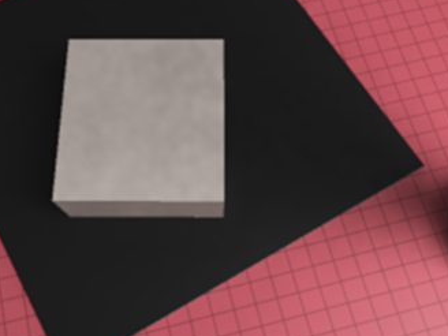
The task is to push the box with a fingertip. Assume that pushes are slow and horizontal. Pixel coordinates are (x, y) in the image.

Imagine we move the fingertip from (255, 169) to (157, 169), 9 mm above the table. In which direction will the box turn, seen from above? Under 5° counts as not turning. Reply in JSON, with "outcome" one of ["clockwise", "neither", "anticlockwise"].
{"outcome": "clockwise"}
